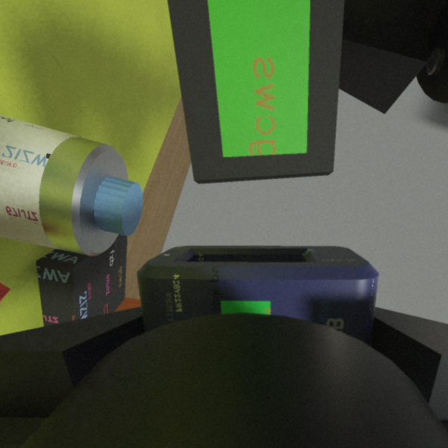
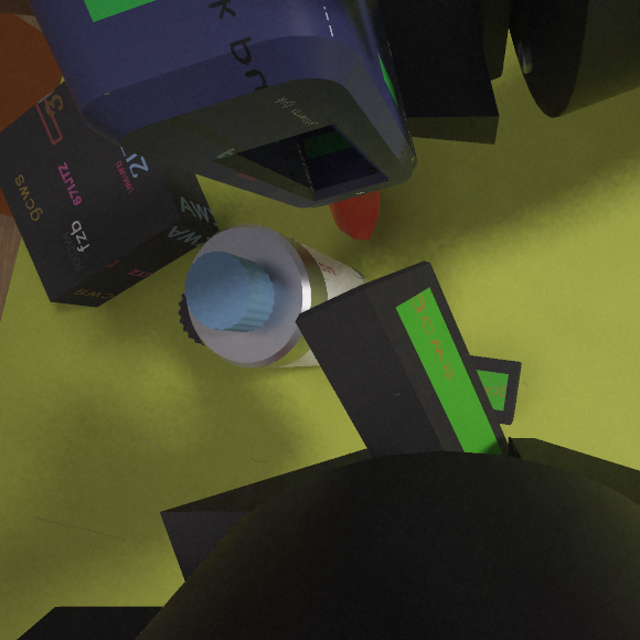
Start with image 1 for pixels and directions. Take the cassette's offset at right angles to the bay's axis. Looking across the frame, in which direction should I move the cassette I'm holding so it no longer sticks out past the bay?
To the left.
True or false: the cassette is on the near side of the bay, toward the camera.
True
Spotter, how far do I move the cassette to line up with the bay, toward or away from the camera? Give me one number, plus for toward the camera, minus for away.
-4.2 mm
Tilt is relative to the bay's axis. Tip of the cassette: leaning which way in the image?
Right
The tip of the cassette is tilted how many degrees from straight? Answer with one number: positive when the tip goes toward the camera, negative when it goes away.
-9°
